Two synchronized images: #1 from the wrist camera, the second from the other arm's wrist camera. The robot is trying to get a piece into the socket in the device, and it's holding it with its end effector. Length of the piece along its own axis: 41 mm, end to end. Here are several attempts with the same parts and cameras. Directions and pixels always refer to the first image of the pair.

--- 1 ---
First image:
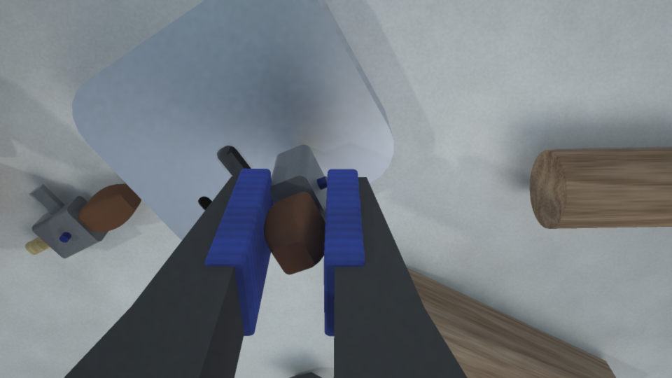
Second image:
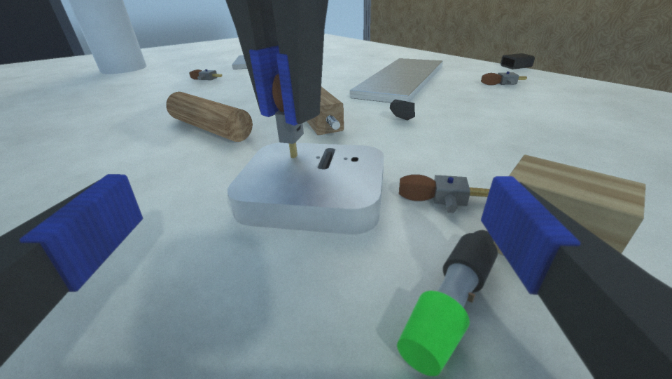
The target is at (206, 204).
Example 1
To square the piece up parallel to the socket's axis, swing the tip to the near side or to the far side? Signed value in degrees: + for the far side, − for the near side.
0
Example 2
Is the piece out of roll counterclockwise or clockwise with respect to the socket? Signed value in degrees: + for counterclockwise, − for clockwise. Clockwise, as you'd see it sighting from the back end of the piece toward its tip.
-7
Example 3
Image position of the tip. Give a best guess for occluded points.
(305, 153)
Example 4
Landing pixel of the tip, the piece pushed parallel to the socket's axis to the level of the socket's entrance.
(305, 152)

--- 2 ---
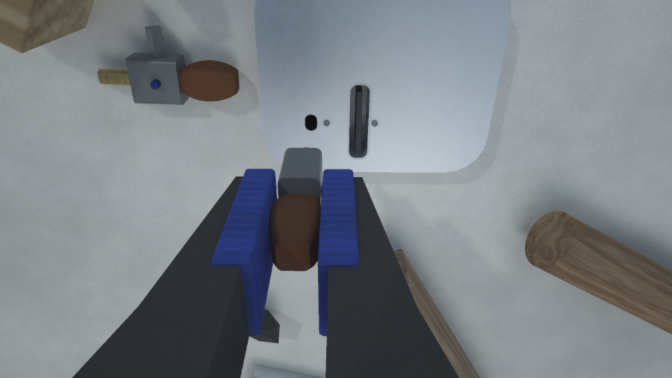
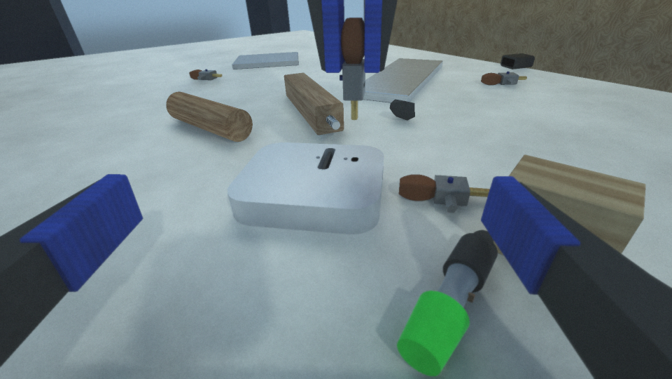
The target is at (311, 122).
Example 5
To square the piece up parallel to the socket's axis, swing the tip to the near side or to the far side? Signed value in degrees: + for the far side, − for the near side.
0
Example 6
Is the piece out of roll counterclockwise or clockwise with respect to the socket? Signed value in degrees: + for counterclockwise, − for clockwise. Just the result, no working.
0
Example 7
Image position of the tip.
(306, 154)
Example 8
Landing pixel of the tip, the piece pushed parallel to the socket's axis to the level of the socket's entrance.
(311, 122)

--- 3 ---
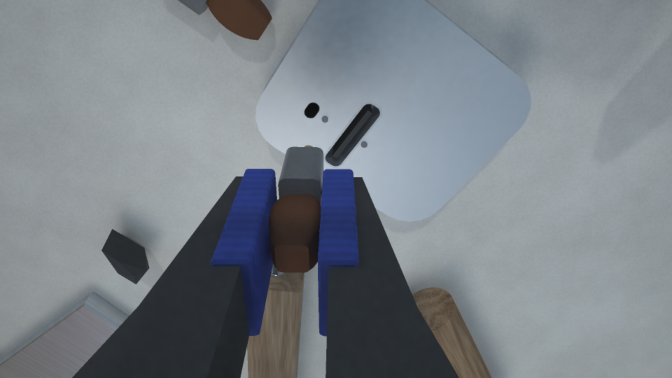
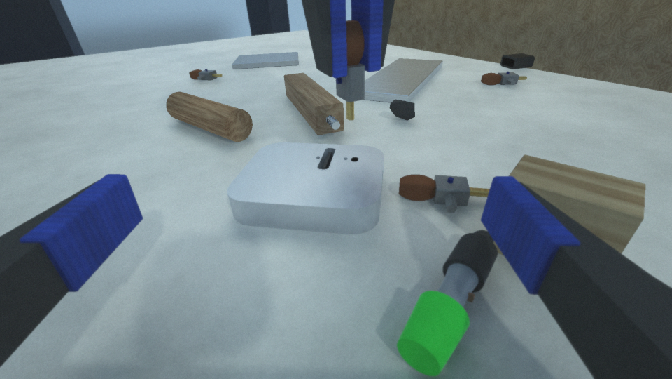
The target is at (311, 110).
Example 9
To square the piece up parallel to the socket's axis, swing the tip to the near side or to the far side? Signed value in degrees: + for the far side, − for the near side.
0
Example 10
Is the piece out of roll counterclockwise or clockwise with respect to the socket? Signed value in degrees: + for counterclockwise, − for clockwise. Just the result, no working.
34
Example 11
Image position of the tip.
(308, 152)
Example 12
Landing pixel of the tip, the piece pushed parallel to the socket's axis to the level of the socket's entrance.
(313, 121)
